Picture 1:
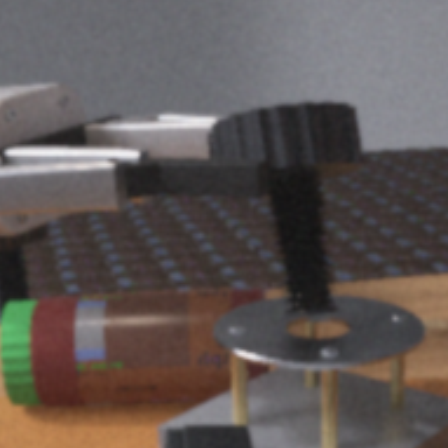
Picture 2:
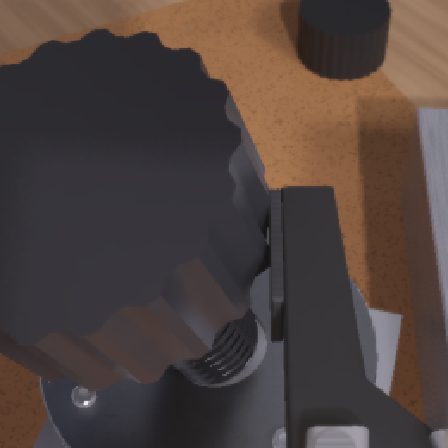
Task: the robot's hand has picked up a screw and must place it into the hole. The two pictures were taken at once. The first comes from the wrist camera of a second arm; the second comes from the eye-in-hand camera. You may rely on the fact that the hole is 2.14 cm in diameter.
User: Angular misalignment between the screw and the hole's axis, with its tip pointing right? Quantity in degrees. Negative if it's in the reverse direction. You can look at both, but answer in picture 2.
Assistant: 15
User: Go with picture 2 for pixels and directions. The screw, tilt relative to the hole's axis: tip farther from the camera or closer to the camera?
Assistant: Farther
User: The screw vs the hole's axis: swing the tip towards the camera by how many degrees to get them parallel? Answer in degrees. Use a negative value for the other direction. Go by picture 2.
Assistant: 11
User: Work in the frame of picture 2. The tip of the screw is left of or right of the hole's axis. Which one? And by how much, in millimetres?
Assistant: Left, 0.4 mm
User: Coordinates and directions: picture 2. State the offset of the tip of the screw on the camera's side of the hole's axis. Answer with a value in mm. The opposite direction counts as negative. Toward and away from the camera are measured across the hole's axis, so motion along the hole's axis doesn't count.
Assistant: 2.2
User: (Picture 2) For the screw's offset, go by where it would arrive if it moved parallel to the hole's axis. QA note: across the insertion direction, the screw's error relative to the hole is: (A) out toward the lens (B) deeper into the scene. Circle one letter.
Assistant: A
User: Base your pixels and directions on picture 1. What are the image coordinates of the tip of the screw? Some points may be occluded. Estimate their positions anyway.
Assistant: [311, 314]
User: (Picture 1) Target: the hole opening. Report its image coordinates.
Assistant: [318, 326]
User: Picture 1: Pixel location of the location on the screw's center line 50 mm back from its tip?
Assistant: [290, 163]
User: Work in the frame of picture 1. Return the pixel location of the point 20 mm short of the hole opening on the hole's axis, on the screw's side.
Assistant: [316, 268]
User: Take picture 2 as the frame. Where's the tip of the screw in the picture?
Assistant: [213, 340]
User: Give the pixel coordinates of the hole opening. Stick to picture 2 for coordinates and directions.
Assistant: [215, 341]
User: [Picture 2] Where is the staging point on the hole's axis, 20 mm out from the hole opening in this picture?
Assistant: [210, 283]
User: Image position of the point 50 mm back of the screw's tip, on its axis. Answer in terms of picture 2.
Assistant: [113, 226]
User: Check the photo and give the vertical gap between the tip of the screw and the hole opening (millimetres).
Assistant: 4.0 mm
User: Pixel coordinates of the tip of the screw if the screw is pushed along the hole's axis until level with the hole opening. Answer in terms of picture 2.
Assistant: [214, 350]
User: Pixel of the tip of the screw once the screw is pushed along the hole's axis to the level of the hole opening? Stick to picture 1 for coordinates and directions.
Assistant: [312, 325]
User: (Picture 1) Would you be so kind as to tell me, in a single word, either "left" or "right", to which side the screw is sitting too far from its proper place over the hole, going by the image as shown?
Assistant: left
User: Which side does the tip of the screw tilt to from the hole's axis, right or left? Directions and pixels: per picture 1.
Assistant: Right
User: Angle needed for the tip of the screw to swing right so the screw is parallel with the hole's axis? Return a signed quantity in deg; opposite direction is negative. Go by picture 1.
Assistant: -6
